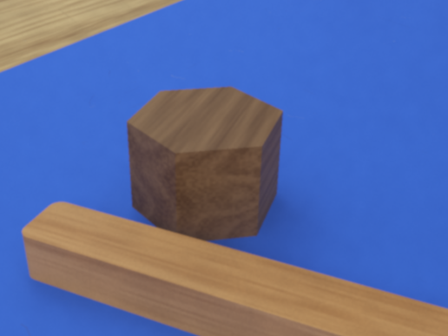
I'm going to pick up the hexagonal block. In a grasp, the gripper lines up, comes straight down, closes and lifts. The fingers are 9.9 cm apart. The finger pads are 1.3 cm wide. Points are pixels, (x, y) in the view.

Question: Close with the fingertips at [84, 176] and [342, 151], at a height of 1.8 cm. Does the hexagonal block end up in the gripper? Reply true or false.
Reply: true
